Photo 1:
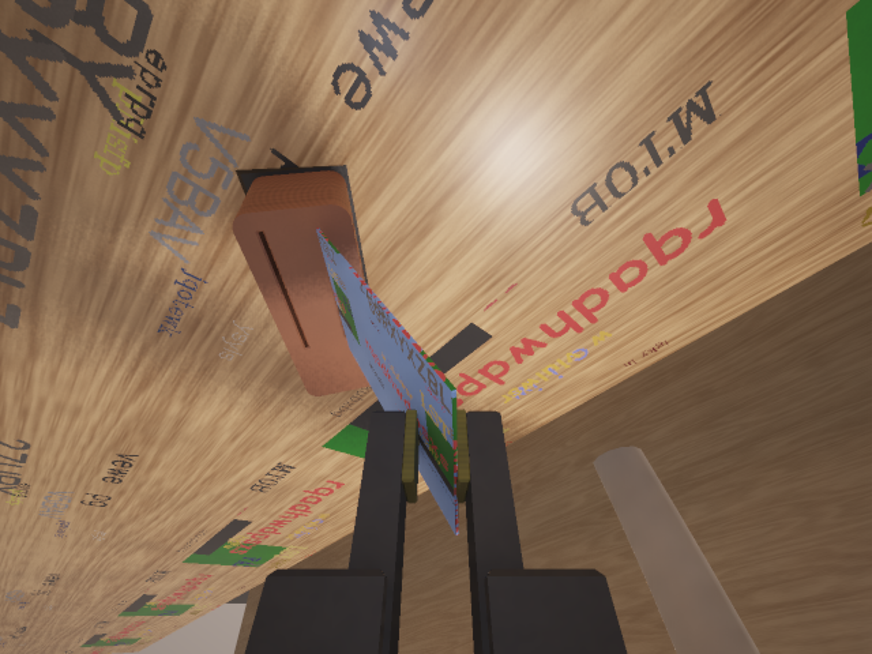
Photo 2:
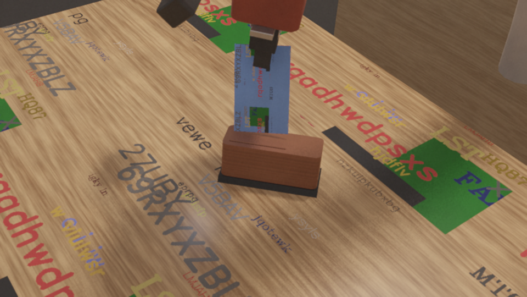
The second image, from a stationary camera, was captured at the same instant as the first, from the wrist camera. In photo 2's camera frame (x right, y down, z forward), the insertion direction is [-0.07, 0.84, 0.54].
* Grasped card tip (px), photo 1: [335, 295]
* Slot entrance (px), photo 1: [287, 298]
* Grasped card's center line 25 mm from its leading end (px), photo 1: [356, 328]
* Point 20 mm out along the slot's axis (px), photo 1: [282, 333]
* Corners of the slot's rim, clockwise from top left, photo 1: [258, 235], [263, 234], [308, 346], [304, 347]
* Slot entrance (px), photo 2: [257, 144]
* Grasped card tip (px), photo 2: [261, 132]
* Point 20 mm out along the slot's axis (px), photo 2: [258, 126]
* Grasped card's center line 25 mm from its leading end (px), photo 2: [261, 107]
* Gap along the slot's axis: 0.3 cm
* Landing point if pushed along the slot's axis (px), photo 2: [260, 134]
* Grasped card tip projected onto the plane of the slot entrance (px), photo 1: [335, 291]
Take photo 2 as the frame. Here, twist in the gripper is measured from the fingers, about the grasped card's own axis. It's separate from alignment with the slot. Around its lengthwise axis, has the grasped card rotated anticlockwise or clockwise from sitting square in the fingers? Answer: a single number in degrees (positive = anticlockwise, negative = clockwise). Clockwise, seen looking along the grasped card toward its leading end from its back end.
3
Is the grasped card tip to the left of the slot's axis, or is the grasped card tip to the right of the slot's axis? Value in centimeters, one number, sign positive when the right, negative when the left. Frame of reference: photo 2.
0.3
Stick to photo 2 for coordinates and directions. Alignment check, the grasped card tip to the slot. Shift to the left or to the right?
Left
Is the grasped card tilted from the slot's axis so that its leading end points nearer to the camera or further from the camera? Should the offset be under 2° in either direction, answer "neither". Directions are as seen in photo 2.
Nearer
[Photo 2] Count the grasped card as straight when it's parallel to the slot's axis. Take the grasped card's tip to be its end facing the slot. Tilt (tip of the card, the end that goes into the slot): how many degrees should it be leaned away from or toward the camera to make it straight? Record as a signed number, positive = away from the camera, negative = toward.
17°
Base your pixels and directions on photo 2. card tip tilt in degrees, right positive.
3
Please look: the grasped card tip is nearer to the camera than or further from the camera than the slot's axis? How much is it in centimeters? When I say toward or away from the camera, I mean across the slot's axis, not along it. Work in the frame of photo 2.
Further, 1.8 cm
